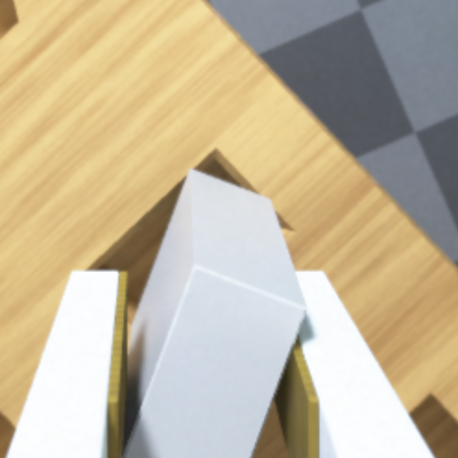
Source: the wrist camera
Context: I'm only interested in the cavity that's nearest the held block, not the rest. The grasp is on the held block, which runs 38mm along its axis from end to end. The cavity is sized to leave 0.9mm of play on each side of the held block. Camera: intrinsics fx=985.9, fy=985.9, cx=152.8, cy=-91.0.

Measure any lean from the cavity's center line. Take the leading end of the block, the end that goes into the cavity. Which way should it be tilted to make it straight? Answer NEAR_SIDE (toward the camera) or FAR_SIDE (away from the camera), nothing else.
NEAR_SIDE

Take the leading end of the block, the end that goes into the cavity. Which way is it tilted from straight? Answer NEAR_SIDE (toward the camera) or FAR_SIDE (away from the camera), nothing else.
FAR_SIDE

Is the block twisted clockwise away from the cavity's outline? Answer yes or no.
No

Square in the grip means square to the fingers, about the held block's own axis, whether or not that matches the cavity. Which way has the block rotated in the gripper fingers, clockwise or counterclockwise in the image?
Clockwise

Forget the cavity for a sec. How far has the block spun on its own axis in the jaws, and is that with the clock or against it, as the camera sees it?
21 degrees with the clock

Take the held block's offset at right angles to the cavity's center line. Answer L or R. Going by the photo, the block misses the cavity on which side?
R

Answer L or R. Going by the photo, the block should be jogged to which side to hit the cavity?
L
